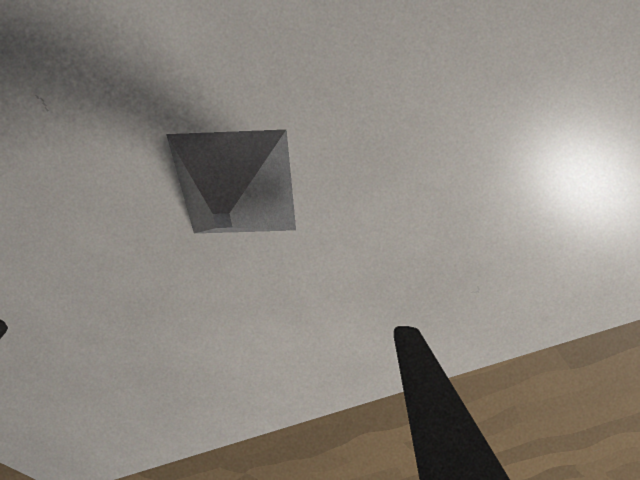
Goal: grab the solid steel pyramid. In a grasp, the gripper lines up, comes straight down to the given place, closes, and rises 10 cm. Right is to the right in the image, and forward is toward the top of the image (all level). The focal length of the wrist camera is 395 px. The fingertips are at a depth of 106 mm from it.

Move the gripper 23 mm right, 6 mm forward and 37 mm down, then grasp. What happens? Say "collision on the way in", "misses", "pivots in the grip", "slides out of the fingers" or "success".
slides out of the fingers

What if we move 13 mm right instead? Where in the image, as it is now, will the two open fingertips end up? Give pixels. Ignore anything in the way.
(52, 324) and (440, 331)

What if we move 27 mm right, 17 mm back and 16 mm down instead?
(143, 326) and (462, 331)
